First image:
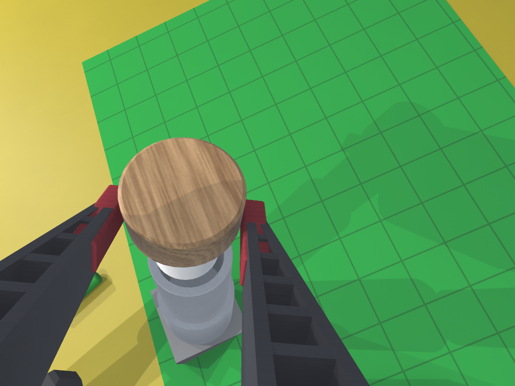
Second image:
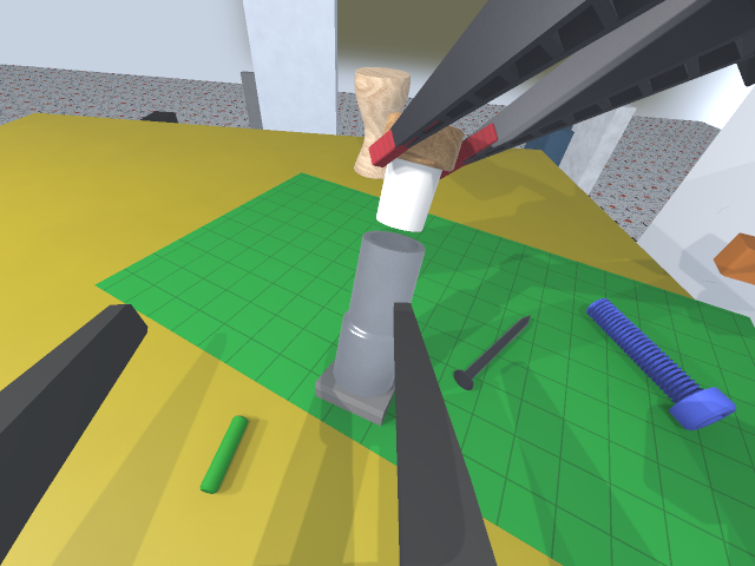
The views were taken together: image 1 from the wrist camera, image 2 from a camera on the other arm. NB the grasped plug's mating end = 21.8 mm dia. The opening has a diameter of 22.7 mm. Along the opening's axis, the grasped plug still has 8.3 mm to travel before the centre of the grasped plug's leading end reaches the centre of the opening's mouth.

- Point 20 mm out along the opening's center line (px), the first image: (186, 230)
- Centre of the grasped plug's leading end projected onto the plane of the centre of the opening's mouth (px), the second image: (395, 241)
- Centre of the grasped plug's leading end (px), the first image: (186, 248)
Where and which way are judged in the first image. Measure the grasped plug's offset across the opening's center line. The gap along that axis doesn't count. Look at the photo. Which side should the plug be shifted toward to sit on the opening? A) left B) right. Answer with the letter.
B
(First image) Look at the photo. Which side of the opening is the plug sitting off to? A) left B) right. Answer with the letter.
A
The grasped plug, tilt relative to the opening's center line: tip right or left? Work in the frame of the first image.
Left
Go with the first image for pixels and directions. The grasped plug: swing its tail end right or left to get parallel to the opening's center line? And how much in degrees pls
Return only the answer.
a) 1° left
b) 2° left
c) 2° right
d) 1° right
b
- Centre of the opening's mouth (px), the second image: (394, 241)
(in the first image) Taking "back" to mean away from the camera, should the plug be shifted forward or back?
back
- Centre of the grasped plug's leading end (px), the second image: (399, 223)
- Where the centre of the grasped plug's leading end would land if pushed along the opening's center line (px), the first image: (188, 257)
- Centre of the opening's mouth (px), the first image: (190, 254)
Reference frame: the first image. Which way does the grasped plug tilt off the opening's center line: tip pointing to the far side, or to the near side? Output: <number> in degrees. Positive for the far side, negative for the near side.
1
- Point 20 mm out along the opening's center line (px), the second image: (404, 196)
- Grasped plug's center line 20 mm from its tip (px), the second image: (411, 176)
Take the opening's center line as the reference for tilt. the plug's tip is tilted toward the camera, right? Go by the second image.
yes
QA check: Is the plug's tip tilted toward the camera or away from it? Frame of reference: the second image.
The tip is tilted 2° toward the camera.
